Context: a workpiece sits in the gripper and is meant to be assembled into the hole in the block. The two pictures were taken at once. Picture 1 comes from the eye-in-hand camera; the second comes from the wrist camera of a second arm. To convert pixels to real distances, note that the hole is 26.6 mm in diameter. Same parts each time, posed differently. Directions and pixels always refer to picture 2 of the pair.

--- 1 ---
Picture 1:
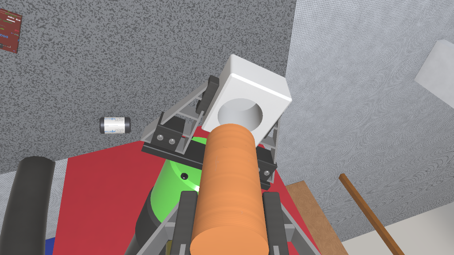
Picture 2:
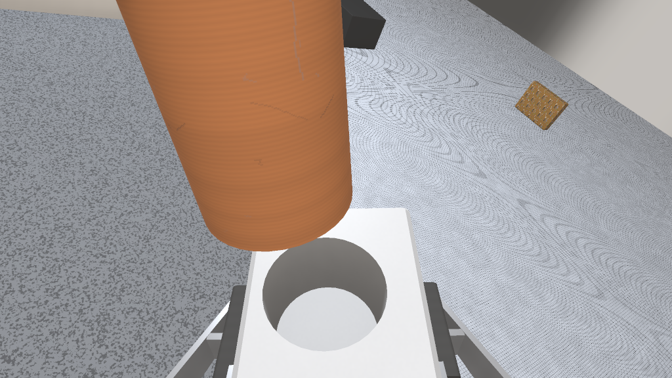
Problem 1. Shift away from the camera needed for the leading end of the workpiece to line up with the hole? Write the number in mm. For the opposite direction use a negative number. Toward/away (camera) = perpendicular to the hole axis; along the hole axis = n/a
-2.4
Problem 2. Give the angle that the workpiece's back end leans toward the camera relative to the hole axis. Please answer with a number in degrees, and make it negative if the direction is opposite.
-8

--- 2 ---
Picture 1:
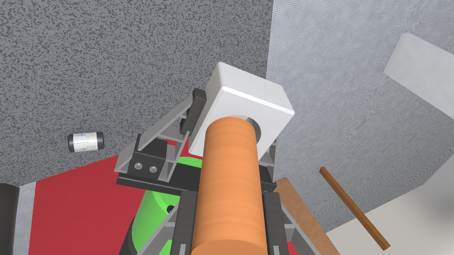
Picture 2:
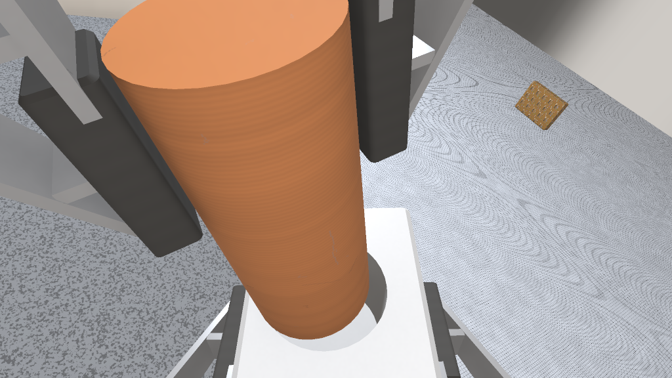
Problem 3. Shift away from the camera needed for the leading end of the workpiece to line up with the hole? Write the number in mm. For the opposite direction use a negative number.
-0.9
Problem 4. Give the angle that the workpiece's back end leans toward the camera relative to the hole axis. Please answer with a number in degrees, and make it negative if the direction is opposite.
2

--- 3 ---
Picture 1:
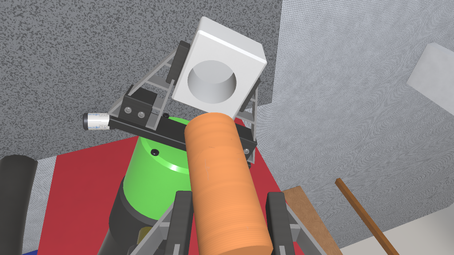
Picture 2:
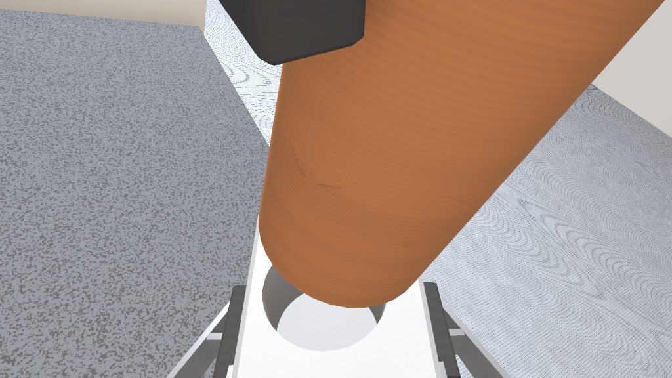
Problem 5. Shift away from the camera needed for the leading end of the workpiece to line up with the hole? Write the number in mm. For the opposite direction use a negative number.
7.4
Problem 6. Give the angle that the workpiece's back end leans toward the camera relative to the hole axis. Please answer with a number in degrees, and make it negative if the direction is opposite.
3
